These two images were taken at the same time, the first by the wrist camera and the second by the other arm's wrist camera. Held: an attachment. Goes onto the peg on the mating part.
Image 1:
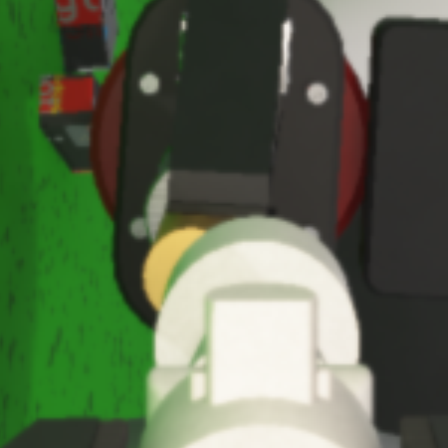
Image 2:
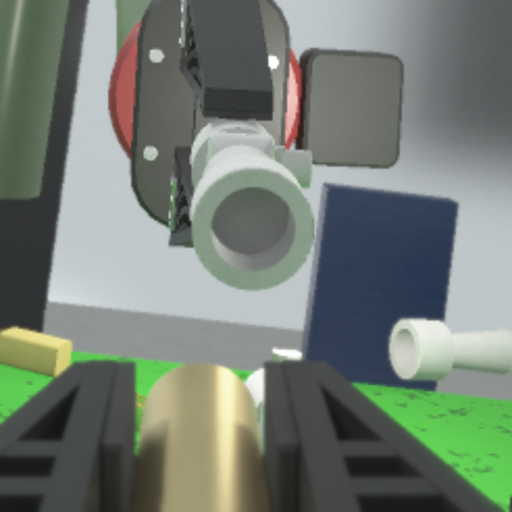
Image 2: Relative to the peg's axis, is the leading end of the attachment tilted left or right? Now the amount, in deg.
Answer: 1° right

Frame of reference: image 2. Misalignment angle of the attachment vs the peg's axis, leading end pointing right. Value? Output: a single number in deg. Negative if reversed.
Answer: 1

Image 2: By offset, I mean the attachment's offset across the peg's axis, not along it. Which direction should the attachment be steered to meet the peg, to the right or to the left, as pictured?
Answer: It should be steered to the left.

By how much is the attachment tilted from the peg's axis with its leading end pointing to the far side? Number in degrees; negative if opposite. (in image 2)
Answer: 1

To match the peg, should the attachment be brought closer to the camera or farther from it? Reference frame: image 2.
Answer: Farther

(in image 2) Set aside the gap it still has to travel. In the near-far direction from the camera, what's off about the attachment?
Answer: It's too near the camera.
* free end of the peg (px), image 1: (190, 276)
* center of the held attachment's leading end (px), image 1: (256, 312)
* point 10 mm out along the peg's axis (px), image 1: (187, 289)
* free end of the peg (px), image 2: (199, 420)
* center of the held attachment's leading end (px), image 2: (253, 229)
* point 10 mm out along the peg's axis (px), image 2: (199, 393)
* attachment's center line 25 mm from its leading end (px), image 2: (245, 202)
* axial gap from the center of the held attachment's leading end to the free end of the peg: 68 mm
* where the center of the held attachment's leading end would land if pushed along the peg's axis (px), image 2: (276, 340)
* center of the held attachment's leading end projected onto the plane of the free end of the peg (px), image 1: (258, 216)
